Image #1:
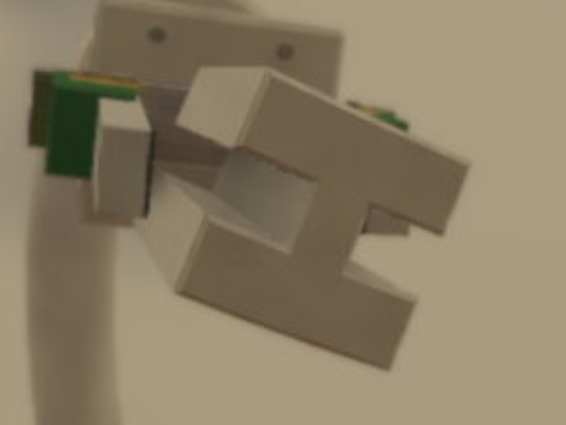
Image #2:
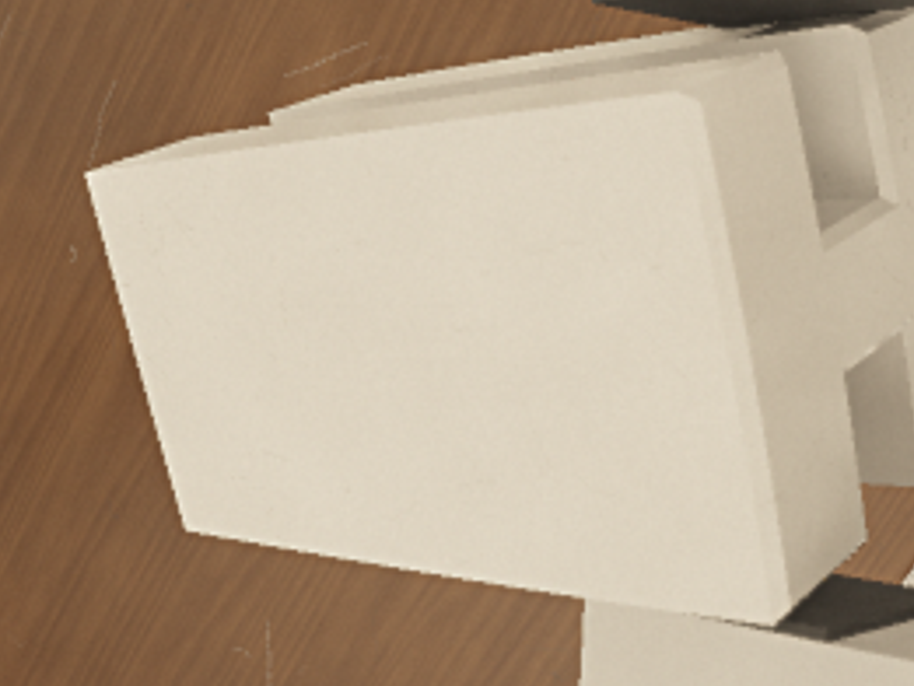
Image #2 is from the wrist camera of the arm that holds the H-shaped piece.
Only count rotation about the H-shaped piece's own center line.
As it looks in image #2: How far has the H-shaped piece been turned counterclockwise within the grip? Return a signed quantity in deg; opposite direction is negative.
19

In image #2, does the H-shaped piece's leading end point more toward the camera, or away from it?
away
